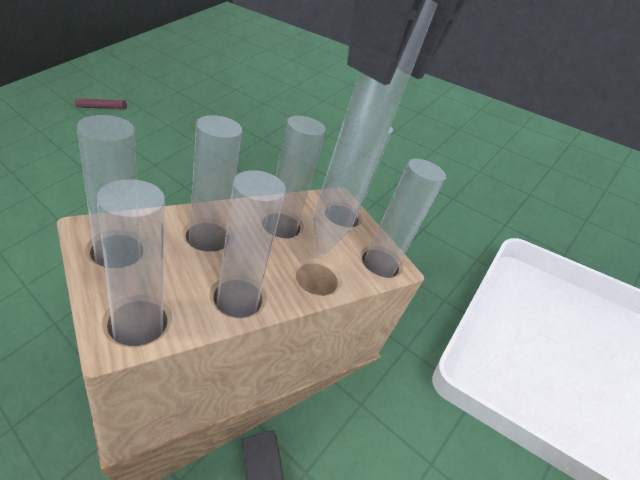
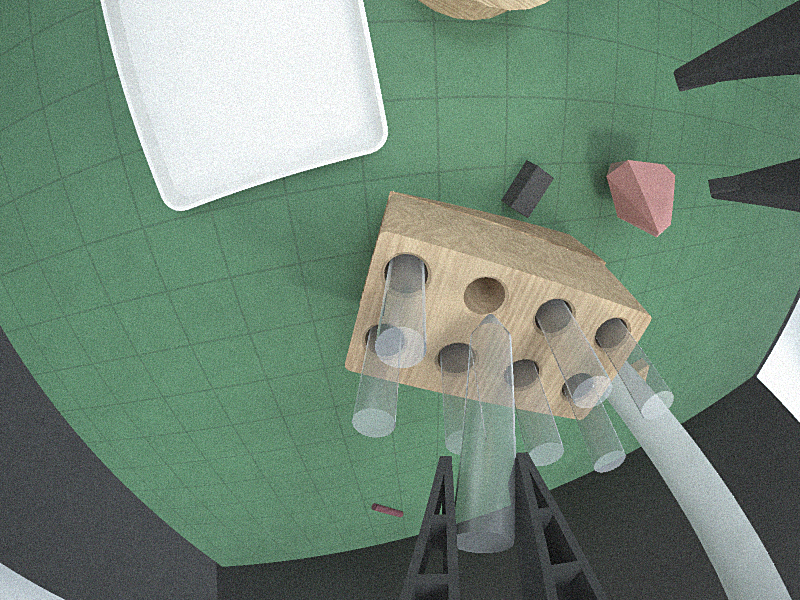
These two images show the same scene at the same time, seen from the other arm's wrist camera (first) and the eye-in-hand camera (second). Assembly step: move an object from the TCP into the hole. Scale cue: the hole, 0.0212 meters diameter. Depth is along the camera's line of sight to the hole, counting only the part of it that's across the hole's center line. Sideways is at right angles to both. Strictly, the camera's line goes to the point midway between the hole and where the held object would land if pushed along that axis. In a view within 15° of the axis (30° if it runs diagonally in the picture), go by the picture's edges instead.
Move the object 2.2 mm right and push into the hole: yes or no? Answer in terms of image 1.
No. Swing the object's tail end 9.6 degrees to the near side, pivoting on its tip. Then make that move, and guide it straight in.
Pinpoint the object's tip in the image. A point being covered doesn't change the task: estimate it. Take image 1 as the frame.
[321, 251]
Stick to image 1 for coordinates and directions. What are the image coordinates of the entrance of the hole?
[317, 276]
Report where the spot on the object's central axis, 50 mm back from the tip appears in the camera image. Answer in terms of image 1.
[357, 151]
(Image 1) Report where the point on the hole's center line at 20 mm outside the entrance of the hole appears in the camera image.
[328, 246]
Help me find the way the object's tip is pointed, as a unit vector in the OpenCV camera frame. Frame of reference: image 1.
[-0.28, 0.82, 0.49]
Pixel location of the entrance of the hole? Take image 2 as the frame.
[485, 297]
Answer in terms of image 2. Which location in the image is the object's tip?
[490, 317]
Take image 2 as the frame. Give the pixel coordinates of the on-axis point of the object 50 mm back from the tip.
[489, 398]
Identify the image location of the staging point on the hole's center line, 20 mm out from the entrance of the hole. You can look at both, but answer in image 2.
[491, 319]
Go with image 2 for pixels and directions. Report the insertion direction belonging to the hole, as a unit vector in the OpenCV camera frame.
[0.05, -0.49, 0.87]
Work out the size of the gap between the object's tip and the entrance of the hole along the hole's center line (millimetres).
15.2 mm
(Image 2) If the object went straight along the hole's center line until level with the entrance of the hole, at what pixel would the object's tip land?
[485, 301]
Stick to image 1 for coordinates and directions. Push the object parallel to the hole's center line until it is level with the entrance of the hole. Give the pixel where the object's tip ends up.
[314, 274]
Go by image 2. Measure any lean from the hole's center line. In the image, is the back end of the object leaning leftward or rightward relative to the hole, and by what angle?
Leftward, 9.4°
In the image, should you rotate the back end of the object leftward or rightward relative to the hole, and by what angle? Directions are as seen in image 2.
Rightward, 9.4°
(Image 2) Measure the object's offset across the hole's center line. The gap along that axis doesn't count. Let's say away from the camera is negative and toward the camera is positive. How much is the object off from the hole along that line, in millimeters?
-2.3 mm
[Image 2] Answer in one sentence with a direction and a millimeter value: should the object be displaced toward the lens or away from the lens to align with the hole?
It should be displaced 2.3 mm toward the lens.
